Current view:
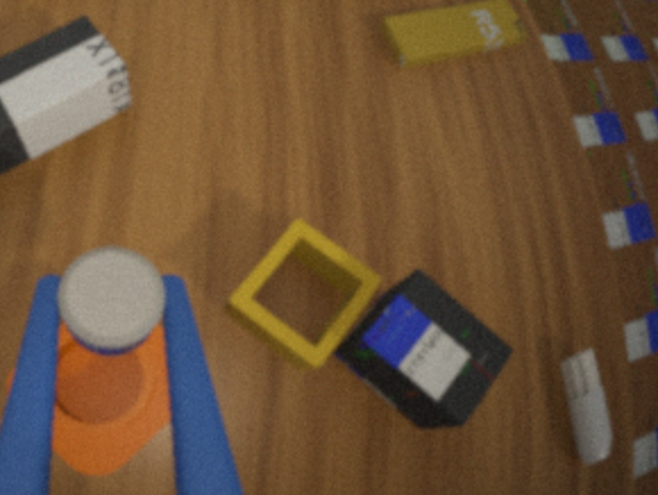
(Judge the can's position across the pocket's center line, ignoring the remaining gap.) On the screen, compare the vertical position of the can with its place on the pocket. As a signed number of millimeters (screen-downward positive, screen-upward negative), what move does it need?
+17.7 mm
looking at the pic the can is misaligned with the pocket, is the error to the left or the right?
to the right
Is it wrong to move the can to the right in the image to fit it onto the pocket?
Yes
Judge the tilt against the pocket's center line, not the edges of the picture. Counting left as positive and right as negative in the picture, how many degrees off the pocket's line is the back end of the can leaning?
-6.0°
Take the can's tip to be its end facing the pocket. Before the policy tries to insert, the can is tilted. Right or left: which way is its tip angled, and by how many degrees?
Left, 6.0 degrees
